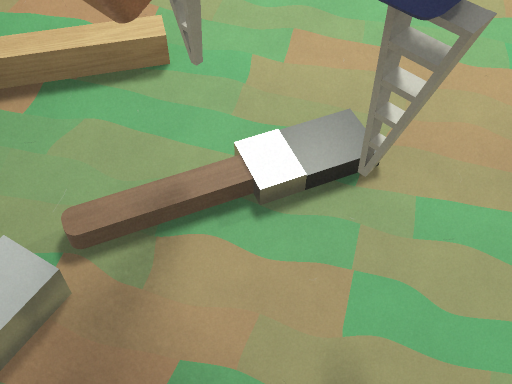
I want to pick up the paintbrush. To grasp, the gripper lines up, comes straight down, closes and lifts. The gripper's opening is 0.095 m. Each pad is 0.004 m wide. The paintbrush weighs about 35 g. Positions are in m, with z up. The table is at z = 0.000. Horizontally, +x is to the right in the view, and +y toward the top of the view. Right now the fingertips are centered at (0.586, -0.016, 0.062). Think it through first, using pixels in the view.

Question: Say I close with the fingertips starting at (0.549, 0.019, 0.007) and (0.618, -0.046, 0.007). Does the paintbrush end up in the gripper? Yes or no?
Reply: Open fingertips: (204, 140) and (339, 239)
Their height above the table: 0.007 m
Way in: clear.
The fingers overlap it by 0.006 m from their tips.
Width at the pads: 0.030 m
Once gripped, the pads press on it about 20° from head-on.
Weight: about 35 g
Center of mass: (245, 173), 0.005 m horizontally from the middle of where it's gripped
The pads can hold that.
Answer: Yes
